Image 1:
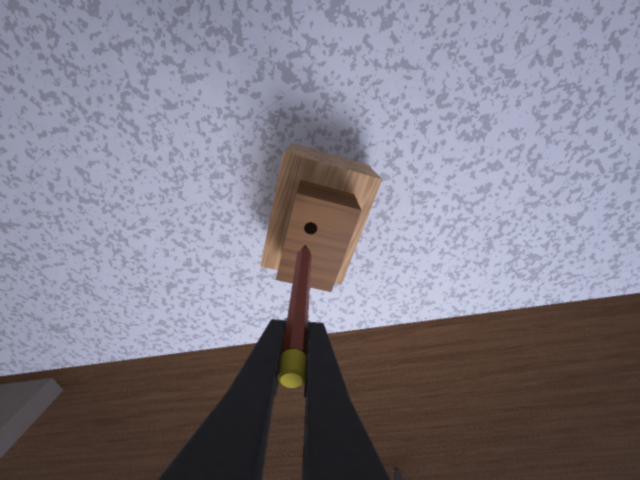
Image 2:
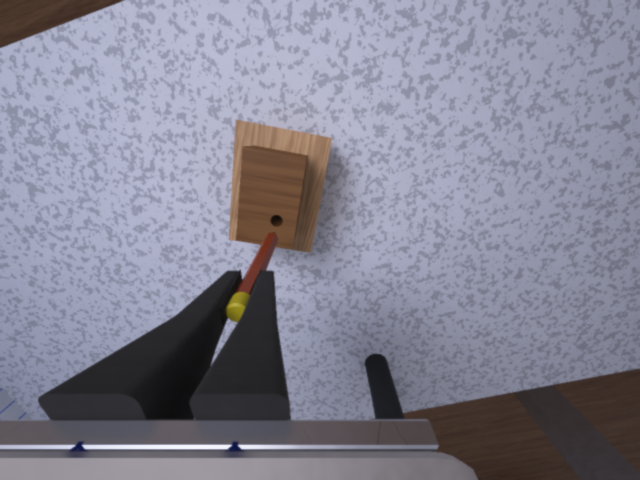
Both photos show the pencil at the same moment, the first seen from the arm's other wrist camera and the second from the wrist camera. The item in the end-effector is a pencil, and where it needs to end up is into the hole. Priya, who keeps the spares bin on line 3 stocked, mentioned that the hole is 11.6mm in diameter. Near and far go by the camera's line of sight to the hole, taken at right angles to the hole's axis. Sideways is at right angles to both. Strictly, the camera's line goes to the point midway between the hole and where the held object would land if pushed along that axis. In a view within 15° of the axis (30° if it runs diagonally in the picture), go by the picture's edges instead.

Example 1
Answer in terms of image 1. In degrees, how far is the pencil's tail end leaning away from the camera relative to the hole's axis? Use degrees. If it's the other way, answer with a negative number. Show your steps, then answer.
Leading end at (305, 245)
50 mm back along its center line: (301, 287)
If it were straight, that would be at (301, 287)
The difference has a component of 0.0 px away from the camera
At about 1.44 px/mm, that's 0.0 / 1.44 = 0.0 mm
Its tail end leans asin(0.0 / 50) = 0° that way
So: 0
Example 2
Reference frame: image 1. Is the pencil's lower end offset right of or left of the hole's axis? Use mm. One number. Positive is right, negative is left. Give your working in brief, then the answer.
Leading end at (305, 245), hole at (310, 228)
Gap along the axis ≈ 31.9 mm
Pushed straight in, it lands at (307, 227)
Its miss has a component of 3.6 px left
Scale that way ≈ 1.18 px/mm
Offset = 3.6 / 1.18 = 3.1 mm
So: -3.1
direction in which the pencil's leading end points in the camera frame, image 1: [0.01, -0.44, 0.90]
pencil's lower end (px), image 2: (274, 232)
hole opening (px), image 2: (276, 220)
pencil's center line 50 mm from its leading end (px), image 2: (262, 258)
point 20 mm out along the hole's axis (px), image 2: (273, 227)
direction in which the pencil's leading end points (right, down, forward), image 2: [0.00, -0.35, 0.94]
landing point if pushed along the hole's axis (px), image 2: (279, 221)
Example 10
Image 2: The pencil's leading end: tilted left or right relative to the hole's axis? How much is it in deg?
0°
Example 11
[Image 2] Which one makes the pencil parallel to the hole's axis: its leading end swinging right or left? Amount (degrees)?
0°
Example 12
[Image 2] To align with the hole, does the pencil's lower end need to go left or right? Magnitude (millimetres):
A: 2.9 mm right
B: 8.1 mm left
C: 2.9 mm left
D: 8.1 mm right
C
